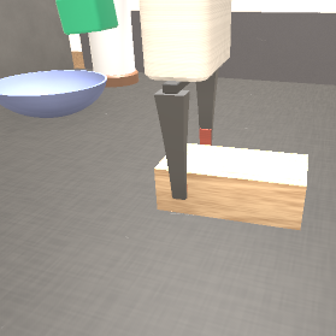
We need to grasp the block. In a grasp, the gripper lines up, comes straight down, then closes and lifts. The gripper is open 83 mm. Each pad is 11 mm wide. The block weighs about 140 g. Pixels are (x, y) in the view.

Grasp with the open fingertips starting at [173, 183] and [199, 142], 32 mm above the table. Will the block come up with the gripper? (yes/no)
yes
